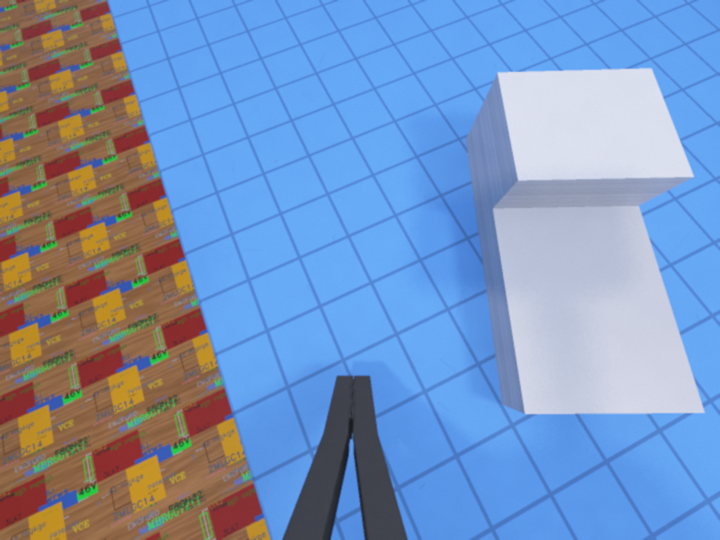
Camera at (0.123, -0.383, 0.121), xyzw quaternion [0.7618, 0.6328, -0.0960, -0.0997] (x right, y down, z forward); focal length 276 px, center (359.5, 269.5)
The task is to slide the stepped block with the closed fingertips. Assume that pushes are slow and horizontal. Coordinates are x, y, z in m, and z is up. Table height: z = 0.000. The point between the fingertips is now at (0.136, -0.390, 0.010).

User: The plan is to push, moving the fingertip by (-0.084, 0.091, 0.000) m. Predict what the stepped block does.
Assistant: It slides, and turns clockwise by about 20° (seen from above).
